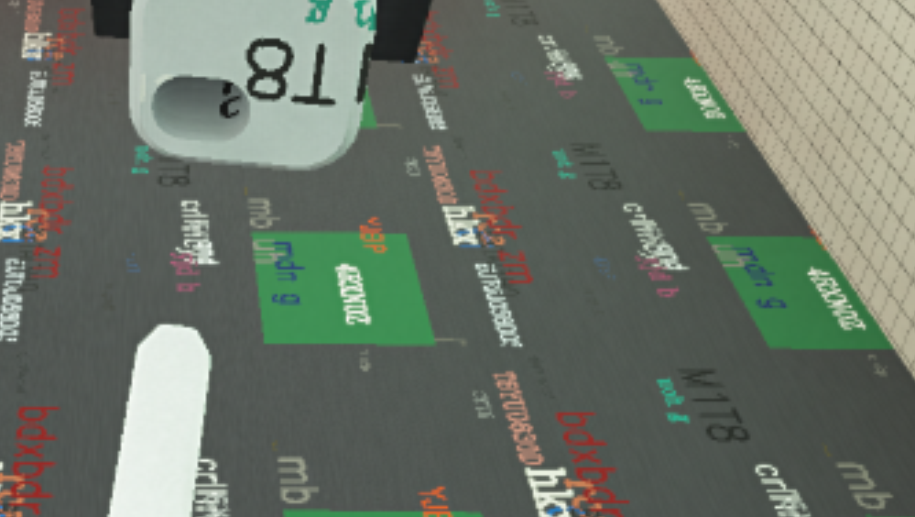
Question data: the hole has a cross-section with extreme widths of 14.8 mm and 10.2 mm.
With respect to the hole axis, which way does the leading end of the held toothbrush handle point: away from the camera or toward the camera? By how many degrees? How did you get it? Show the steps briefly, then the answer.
Leading end at (177,334)
30 mm back along its center line: (151,509)
If it were straight, that would be at (147,505)
The difference has a component of 3.8 px away from the camera
At about 6.36 px/mm, that's 3.8 / 6.36 = 0.6 mm
Its rear end leans asin(0.6 / 30) = 1° that way, so its leading end points toward the camera
Final answer: Toward, 1°
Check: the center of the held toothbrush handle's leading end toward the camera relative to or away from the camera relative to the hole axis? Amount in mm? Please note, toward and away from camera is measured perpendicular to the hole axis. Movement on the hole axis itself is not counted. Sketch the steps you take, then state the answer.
Leading end at (177,334), hole at (200,109)
Gap along the axis ≈ 55.8 mm
Pushed straight in, it lands at (218,93)
Its miss has a component of 19.2 px toward the camera
Scale that way ≈ 6.28 px/mm
Offset = 19.2 / 6.28 = 3.1 mm
Final answer: Toward, 3.1 mm
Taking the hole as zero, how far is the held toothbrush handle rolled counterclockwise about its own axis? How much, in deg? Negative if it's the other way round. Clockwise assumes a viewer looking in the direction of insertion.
-3
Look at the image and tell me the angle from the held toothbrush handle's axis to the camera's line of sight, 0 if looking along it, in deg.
40°
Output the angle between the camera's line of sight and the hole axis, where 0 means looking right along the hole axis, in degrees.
31°
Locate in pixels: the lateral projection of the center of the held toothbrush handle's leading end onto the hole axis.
(156,350)
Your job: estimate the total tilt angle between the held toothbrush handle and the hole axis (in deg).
1°
